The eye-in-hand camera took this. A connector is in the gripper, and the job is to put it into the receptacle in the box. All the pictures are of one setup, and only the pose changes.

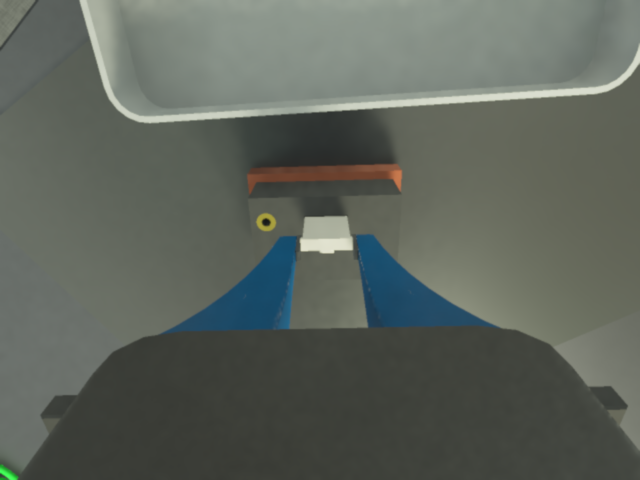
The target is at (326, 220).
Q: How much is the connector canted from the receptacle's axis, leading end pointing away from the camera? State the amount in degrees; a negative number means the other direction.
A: 0.0
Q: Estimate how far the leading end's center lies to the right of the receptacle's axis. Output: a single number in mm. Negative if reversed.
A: 0.0
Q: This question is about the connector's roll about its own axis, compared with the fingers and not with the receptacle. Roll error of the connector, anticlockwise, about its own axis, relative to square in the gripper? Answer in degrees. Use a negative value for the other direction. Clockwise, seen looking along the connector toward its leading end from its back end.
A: 0.0
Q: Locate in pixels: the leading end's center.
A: (326, 221)
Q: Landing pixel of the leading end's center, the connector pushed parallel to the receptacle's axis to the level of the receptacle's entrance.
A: (326, 220)

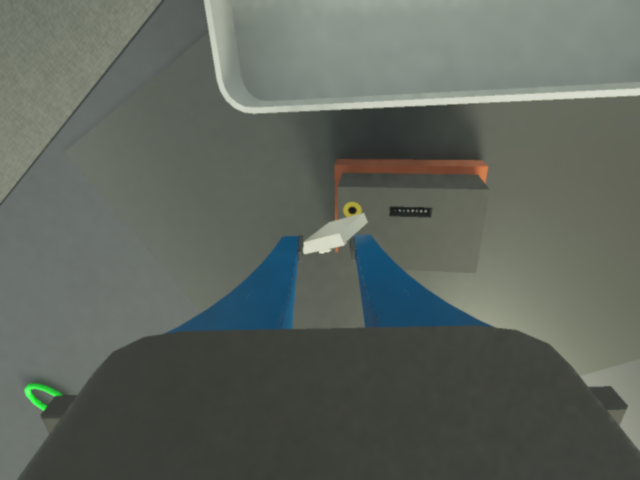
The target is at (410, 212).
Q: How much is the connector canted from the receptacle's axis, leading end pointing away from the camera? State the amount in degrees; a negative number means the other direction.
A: -0.4
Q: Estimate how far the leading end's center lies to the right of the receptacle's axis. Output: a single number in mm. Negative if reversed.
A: -28.1
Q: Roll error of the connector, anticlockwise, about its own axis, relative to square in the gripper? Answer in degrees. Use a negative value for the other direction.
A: 24.6
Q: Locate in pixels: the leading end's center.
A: (348, 222)
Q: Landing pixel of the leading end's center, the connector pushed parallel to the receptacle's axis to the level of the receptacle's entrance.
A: (350, 210)

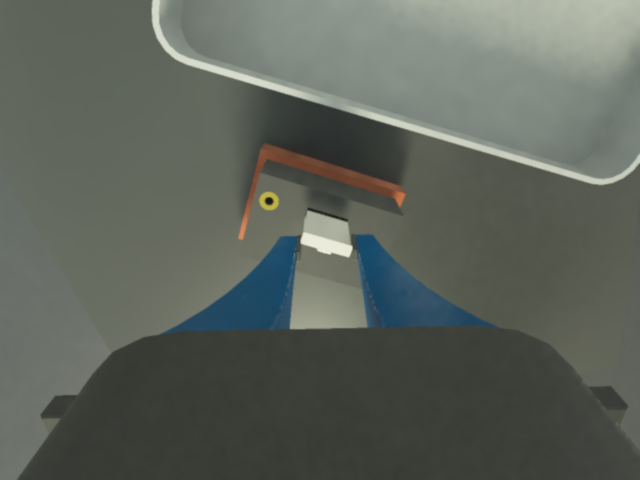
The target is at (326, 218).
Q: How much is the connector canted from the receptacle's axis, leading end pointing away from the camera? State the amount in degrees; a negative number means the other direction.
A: -0.4
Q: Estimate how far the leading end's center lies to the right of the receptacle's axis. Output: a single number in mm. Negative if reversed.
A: -0.2
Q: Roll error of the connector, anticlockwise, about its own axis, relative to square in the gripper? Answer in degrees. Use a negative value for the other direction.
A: -19.2
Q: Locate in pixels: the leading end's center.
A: (326, 220)
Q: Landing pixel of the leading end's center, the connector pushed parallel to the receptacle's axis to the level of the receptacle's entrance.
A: (326, 218)

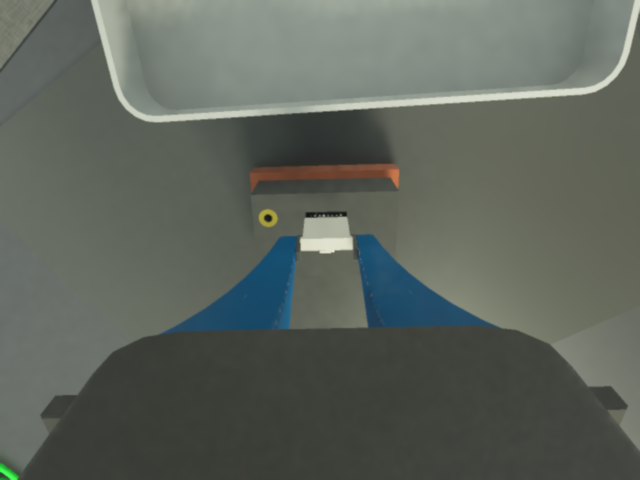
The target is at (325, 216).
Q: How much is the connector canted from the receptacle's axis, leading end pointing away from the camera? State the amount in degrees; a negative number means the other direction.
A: -0.1
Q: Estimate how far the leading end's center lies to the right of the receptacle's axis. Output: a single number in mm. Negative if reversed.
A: 0.0
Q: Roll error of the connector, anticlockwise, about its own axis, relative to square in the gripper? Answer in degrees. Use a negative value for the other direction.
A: 0.0
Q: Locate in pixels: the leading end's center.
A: (326, 221)
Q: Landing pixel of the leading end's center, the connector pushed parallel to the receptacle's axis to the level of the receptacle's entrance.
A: (325, 216)

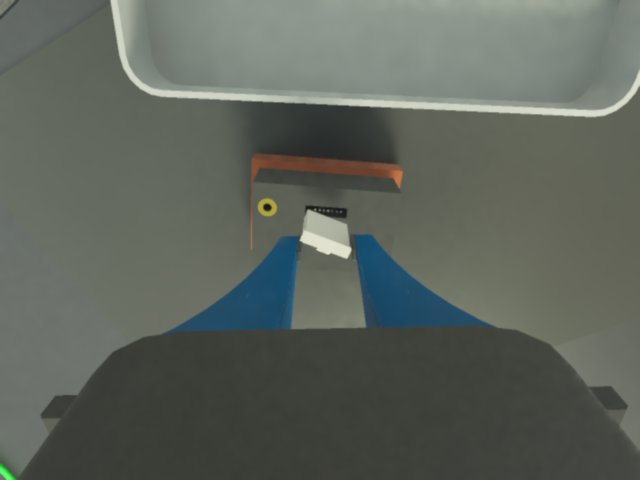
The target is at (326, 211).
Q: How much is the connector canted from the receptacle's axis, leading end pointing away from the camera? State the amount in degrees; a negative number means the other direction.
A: 0.3
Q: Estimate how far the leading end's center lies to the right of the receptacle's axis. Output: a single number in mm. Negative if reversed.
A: -0.3
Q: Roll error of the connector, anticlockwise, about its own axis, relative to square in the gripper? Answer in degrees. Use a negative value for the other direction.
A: -23.9
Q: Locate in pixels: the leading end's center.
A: (325, 221)
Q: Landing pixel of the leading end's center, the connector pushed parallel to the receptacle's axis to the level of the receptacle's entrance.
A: (325, 216)

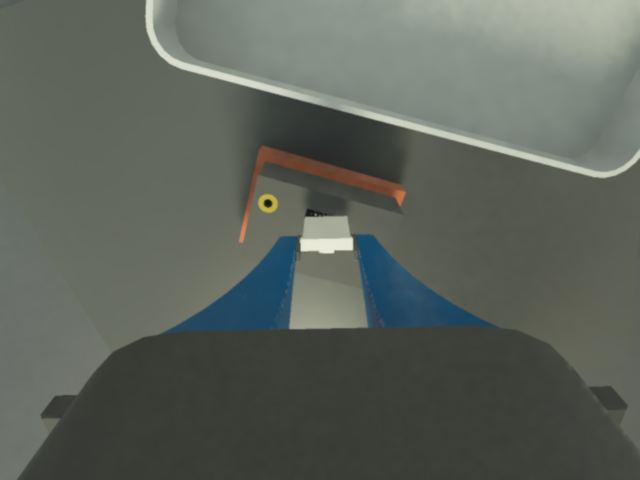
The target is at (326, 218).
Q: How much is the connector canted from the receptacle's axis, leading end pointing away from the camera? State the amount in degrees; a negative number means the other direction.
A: 0.0
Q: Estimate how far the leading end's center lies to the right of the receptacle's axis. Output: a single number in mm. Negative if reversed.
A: -0.1
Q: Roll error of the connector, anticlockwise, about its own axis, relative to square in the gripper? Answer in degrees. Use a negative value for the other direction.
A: 0.0
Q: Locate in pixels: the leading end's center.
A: (326, 221)
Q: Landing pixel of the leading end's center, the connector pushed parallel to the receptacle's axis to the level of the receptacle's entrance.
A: (326, 219)

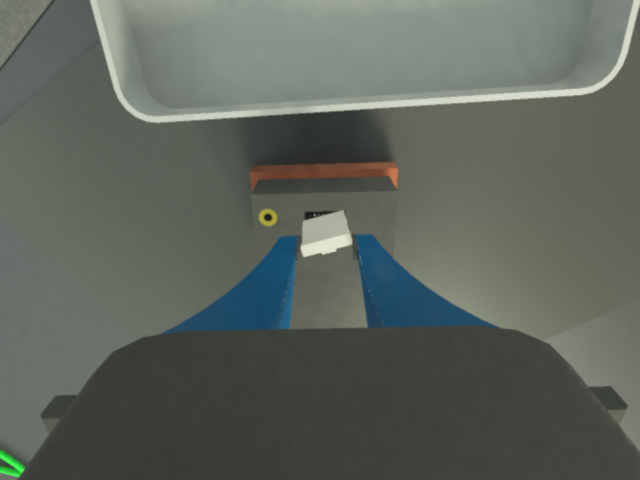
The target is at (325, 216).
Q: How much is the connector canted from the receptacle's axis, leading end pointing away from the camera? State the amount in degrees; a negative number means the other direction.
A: -2.0
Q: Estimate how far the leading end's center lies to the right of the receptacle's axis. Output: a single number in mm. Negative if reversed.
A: -0.4
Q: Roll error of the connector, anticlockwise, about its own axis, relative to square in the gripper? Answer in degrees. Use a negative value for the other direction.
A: 14.3
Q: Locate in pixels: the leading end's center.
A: (324, 219)
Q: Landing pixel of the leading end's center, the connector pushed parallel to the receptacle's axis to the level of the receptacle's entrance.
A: (324, 212)

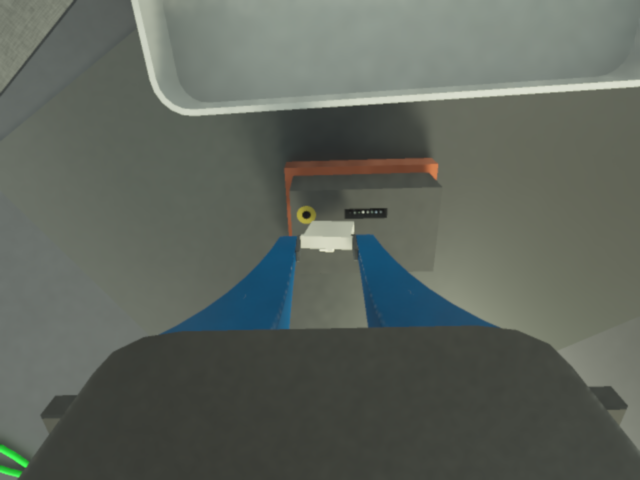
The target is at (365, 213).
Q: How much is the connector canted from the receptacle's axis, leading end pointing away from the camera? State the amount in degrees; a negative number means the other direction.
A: 8.5
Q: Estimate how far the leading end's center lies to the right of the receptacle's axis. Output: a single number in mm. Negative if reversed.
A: -15.6
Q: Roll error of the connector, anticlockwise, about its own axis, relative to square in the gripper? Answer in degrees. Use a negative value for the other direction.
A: -0.5
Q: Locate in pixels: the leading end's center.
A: (333, 225)
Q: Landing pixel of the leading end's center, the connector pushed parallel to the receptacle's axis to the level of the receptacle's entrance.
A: (332, 223)
